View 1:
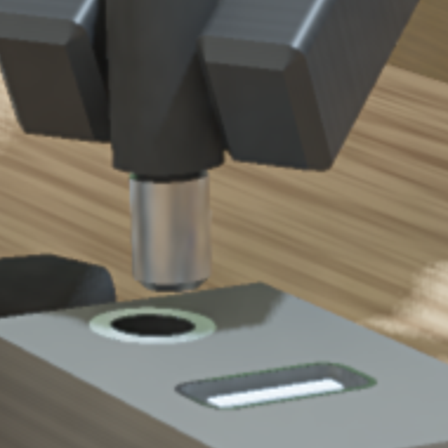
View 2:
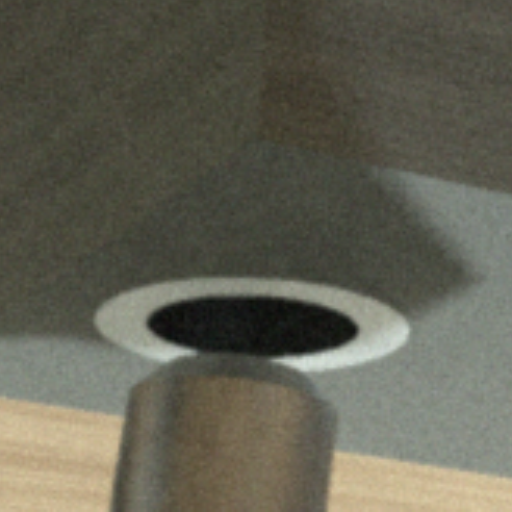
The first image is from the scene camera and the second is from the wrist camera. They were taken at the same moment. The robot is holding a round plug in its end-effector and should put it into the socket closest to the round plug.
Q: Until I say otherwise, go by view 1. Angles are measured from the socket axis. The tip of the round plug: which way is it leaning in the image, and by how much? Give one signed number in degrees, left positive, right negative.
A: -3°
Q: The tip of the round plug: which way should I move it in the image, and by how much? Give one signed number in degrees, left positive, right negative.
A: 3°
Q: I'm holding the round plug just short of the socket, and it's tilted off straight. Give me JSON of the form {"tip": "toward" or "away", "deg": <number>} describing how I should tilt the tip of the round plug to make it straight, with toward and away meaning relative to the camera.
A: {"tip": "away", "deg": 2}
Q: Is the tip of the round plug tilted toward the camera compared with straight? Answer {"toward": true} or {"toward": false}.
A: {"toward": true}
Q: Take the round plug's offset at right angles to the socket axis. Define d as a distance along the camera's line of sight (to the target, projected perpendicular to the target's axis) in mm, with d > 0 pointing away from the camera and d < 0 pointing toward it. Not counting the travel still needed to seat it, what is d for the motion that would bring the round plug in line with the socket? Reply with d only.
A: -4
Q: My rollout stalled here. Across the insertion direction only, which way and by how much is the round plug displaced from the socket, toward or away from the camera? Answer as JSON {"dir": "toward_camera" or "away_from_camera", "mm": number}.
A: {"dir": "away_from_camera", "mm": 4}
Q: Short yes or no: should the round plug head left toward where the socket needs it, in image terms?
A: Yes
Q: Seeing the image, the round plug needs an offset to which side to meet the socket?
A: The left
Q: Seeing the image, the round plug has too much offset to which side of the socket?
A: The right
